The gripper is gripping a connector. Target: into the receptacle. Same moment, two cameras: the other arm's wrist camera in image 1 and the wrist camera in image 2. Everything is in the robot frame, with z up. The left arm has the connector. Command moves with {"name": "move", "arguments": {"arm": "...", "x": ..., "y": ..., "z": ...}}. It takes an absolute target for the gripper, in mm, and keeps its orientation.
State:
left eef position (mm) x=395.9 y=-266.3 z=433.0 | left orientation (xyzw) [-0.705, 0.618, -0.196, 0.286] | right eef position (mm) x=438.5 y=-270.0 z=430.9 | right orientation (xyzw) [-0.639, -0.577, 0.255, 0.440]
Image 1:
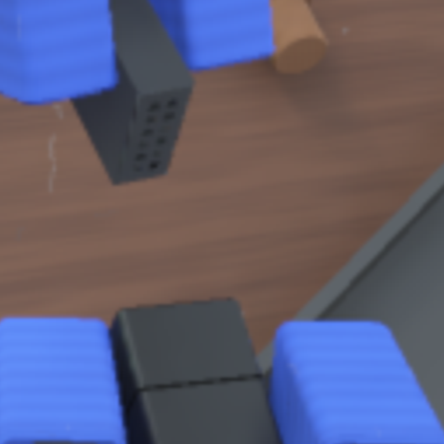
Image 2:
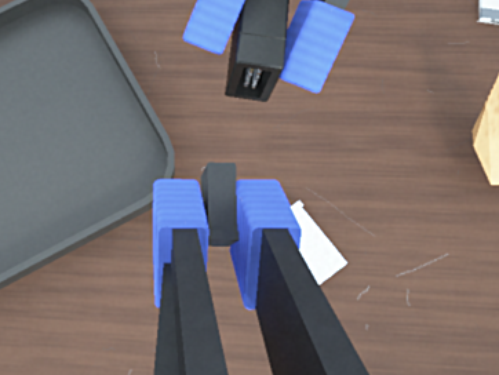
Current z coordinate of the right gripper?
430.9 mm

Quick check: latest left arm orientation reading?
[-0.705, 0.618, -0.196, 0.286]
